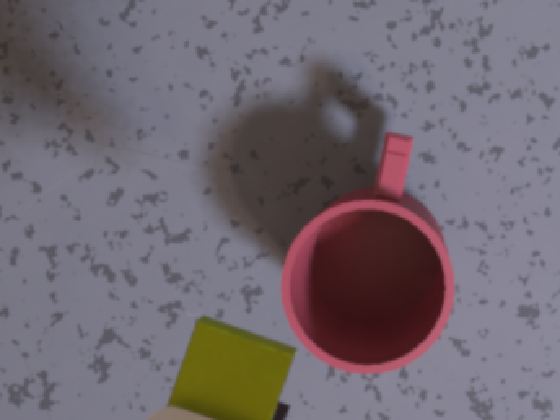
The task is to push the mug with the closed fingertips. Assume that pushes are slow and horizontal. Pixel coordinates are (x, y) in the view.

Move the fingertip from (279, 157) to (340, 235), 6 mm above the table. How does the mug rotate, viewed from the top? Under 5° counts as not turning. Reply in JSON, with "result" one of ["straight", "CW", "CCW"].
{"result": "CCW"}
